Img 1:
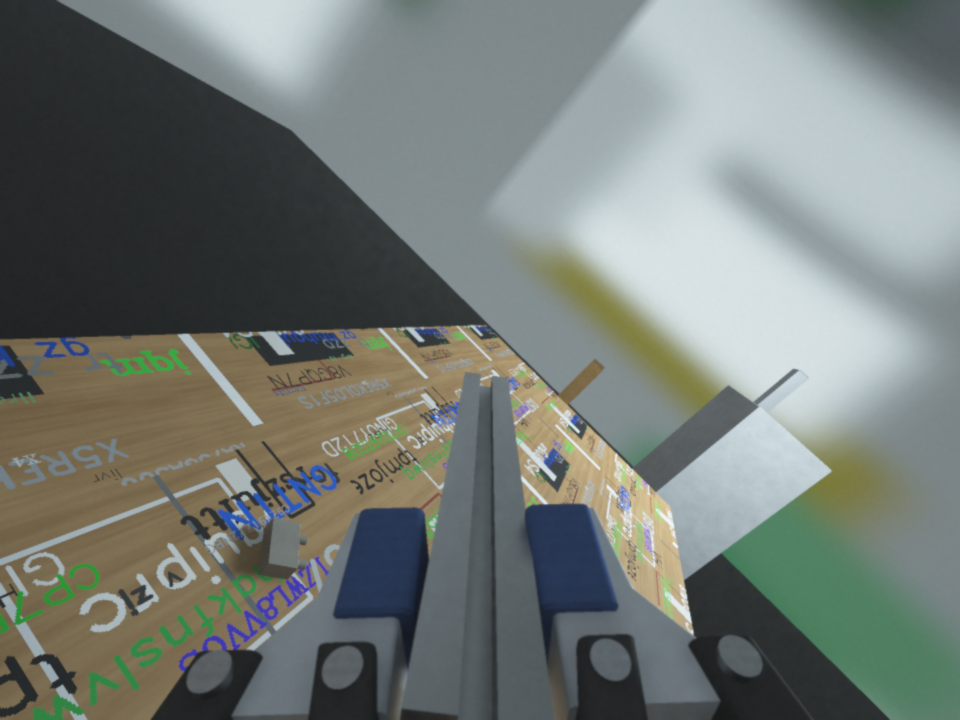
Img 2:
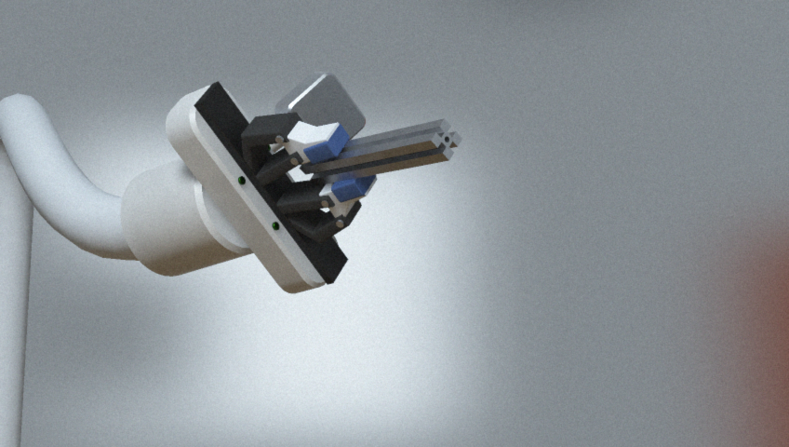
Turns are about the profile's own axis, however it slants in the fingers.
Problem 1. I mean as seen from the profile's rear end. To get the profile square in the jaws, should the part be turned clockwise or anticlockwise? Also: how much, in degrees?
anticlockwise, 8°
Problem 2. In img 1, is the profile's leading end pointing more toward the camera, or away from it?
away
